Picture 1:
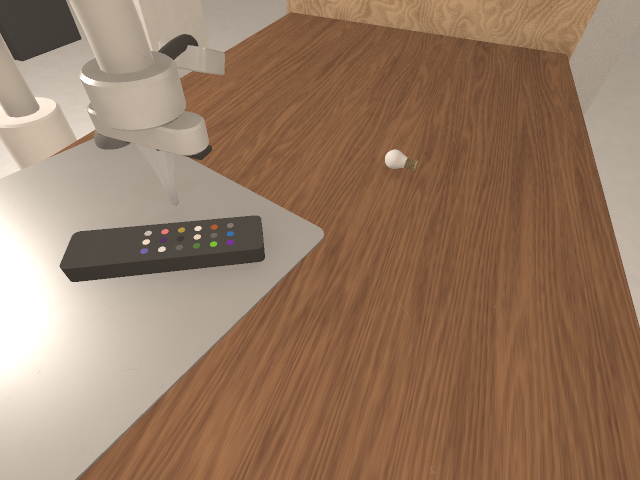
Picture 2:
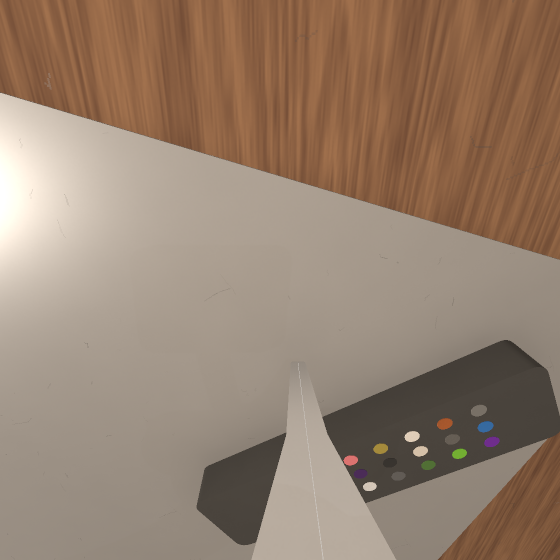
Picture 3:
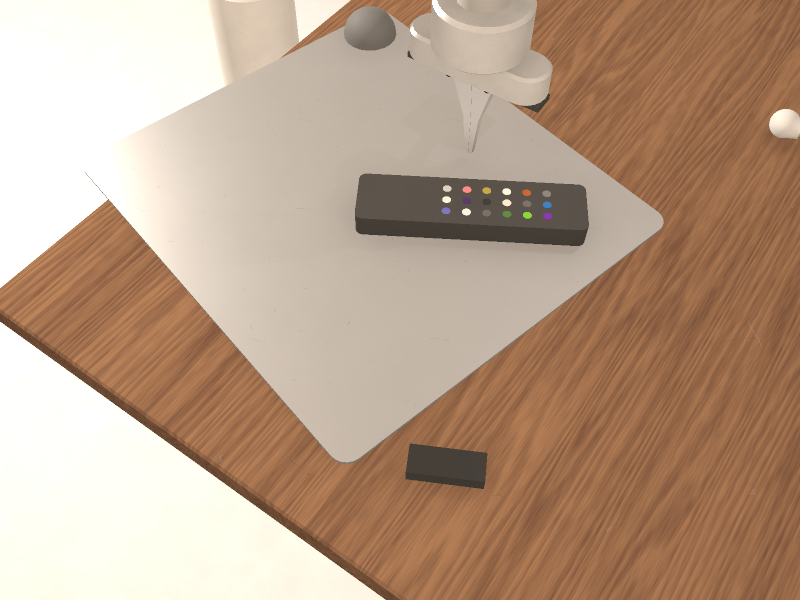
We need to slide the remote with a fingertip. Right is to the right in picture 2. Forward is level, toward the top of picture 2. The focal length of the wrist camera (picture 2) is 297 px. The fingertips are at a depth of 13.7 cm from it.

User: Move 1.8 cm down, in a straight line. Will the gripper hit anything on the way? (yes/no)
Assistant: yes

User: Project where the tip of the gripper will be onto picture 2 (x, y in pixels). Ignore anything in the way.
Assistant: (295, 341)

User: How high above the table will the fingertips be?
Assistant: -1.1 cm
